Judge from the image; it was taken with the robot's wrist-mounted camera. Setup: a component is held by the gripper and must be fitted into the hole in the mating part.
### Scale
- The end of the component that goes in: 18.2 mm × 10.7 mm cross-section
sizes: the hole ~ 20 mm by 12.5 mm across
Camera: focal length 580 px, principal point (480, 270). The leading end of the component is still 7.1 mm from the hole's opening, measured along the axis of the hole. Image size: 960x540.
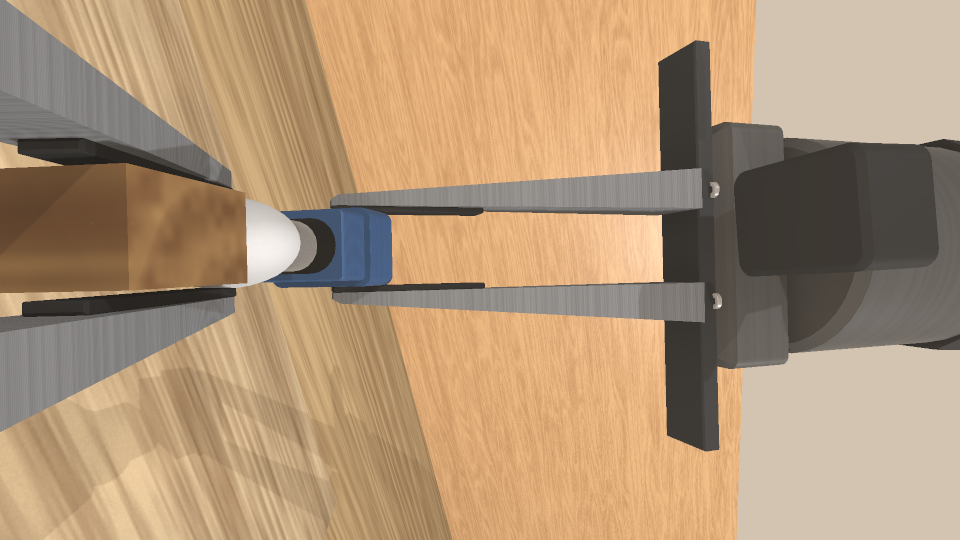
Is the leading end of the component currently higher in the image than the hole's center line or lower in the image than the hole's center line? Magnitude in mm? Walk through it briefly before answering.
Tip at (277, 246), hole at (295, 246)
Gap along the axis ≈ 7.1 mm
Pushed straight in, it lands at (295, 247)
Its miss has a component of 1.6 px down in the image
Scale that way ≈ 4.42 px/mm
Offset = 1.6 / 4.42 = 0.4 mm
Final answer: 0.4 mm lower
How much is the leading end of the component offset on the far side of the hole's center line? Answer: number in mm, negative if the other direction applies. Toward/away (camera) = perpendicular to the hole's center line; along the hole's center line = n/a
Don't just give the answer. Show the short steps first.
Tip at (277, 246), hole at (295, 246)
Gap along the axis ≈ 7.1 mm
Pushed straight in, it lands at (295, 247)
Its miss has a component of 0.3 px closer to the camera
Scale that way ≈ 3.99 px/mm
Offset = 0.3 / 3.99 = 0.1 mm
Final answer: -0.1
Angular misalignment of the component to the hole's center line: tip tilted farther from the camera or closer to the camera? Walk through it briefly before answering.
If it were straight, the component would be seen about 32° from end-on
It's seen about 25° from end-on
Its back end leans 32 - 25 = 7° closer to the camera, so its tip points farther from the camera
Final answer: farther
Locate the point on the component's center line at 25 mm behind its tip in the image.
(212, 242)
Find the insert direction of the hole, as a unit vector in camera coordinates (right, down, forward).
[0.22, 0.00, 0.97]
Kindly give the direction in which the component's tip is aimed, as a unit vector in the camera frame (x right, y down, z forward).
[0.10, -0.01, 1.00]
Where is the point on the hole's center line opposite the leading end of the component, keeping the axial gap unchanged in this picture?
(277, 245)
